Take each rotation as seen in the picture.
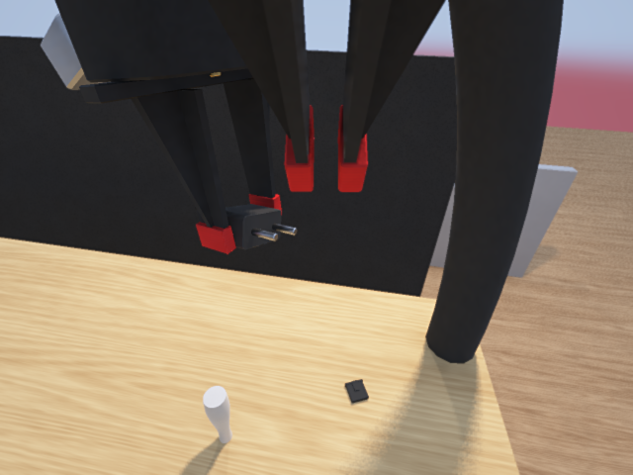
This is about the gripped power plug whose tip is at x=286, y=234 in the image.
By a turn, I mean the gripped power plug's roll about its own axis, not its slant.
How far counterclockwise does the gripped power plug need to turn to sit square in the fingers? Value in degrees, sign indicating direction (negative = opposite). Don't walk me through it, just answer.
+18.2
